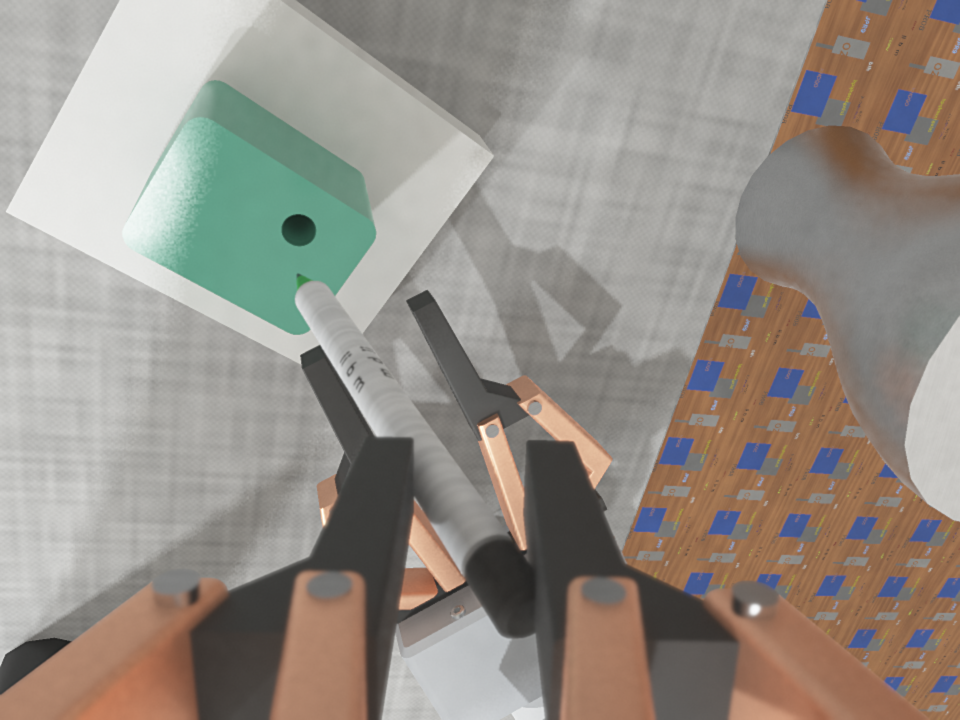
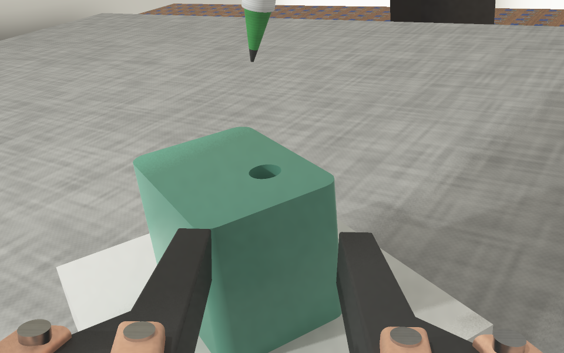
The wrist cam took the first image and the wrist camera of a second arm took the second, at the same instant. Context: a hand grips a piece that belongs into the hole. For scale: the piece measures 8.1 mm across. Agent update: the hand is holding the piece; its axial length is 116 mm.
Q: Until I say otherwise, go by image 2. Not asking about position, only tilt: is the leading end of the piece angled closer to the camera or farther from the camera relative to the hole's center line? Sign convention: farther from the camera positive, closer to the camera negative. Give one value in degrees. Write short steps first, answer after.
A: Leading end at x=252, y=61
10 mm back along its center line: x=256, y=23
If it were straight, that would be at x=247, y=22
The difference has a component of 0.8 px closer to the camera
At about 0.79 px/mm, that's 0.8 / 0.79 = 1.0 mm
Its rear end leans asin(1.0 / 10) = 6° that way, so its leading end points farther from the camera
=> +6
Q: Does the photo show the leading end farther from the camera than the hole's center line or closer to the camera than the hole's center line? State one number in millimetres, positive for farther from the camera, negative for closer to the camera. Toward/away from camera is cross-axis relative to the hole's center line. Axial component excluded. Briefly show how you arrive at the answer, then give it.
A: Image 2: leading end at x=252, y=61, hole at x=265, y=171
Image 1: leading end at x=298, y=274, hole at x=298, y=230
Let g be the gap along the axis, d the offset away from image 2's camera, and s the offset to the right in image 2
s ≈ 0.2 mm
In image 2 it looks 28.3 mm out along the axis: 0.9 g + 0.43 d = 28.3
In image 1 it looks 10.4 mm out along the axis: 0.36 g - 0.79 d - 0.49 s = 10.4
Solving: g = 31.0 mm, d = 0.9 mm
=> +0.9
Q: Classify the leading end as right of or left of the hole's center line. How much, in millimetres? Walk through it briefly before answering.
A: Leading end at x=252, y=61, hole at x=265, y=171
Gap along the axis ≈ 31.0 mm
Pushed straight in, it lands at x=265, y=170
Its miss has a component of 0.5 px right
Scale that way ≈ 3.57 px/mm
Offset = 0.5 / 3.57 = 0.1 mm
=> Right, 0.1 mm
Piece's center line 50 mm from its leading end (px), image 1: x=363, y=372
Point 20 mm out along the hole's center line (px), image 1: x=299, y=259
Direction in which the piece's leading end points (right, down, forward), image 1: [-0.42, -0.45, 0.79]
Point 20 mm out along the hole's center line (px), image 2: x=256, y=103
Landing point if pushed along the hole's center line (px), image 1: x=297, y=227
